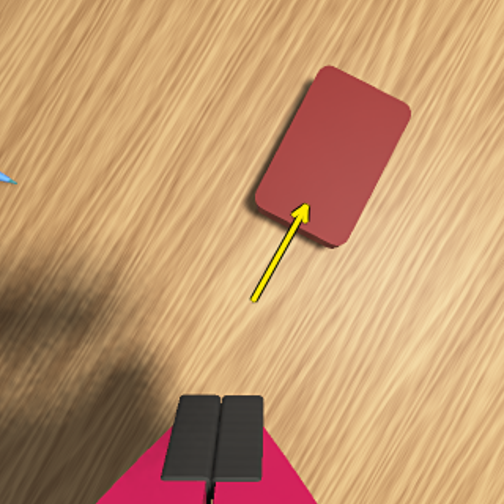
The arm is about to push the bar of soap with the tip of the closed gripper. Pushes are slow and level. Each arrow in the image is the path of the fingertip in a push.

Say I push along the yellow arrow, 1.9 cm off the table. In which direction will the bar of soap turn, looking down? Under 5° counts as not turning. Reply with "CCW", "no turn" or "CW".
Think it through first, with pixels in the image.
The push goes from [253, 299] to [305, 206].
In the image, it goes mostly up.
The center of mass is at [330, 160].
The push's line passes through the center of mass.
Pushing up, through the center of mass, slides it with almost no turn.
Answer: no turn
